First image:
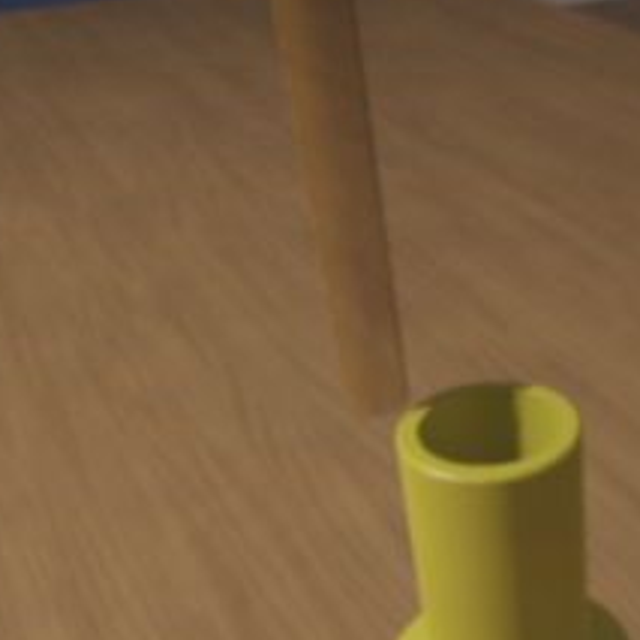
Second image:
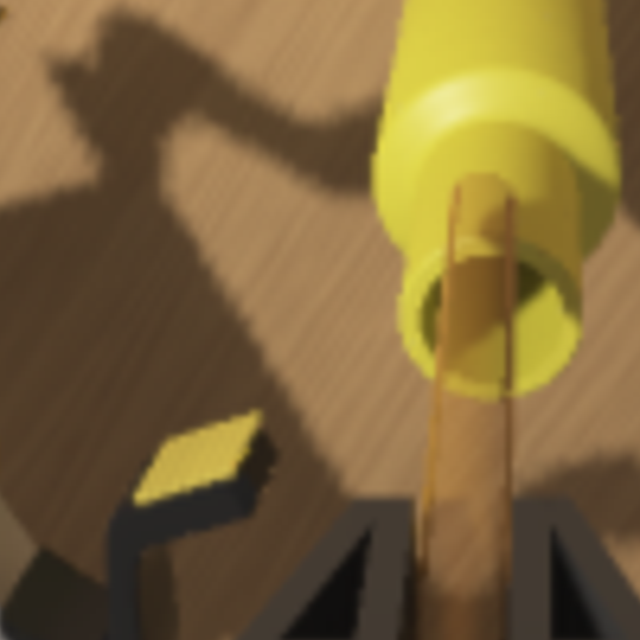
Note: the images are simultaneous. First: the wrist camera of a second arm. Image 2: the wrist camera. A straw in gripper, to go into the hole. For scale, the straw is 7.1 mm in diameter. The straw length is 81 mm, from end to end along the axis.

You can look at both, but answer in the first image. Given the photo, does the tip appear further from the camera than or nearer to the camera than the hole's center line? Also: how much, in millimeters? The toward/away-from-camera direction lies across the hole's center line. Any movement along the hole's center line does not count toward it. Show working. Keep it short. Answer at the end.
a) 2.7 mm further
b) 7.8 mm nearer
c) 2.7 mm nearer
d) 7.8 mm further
The first image: tip at [378, 399], hole at [489, 425]
The second image: tip at [483, 202], hole at [491, 320]
Let g be the gap along the axis, d the offset away from the first image's camera, and s the offset to the right in the first image
s ≈ -11.6 mm
In the first image it looks 3.9 mm out along the axis: 0.85 g + 0.52 d + 0.03 s = 3.9
In the second image it looks -12.1 mm out along the axis: 0.49 g - 0.57 d + 0.67 s = -12.1
Solving: g = 0.2 mm, d = 7.8 mm
Answer: d

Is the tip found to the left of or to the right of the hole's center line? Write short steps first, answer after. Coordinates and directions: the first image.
Tip at [378, 399], hole at [489, 425]
Gap along the axis ≈ 0.2 mm
Pushed straight in, it lands at [378, 400]
Its miss has a component of 106.9 px to the left
Scale that way ≈ 9.24 px/mm
Offset = 106.9 / 9.24 = 11.6 mm
Answer: left
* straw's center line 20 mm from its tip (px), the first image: [350, 225]
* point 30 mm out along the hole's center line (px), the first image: [462, 141]
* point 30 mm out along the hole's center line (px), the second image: [484, 481]
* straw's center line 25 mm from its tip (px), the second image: [477, 319]
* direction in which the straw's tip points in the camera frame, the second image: [0.00, -0.29, 0.96]
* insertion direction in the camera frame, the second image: [0.00, -0.28, 0.96]
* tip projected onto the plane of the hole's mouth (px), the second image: [483, 201]

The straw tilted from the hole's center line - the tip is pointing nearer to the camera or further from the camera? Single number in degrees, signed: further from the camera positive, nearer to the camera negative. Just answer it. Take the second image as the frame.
0

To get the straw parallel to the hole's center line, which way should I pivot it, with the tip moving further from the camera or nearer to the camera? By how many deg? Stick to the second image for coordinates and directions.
0°
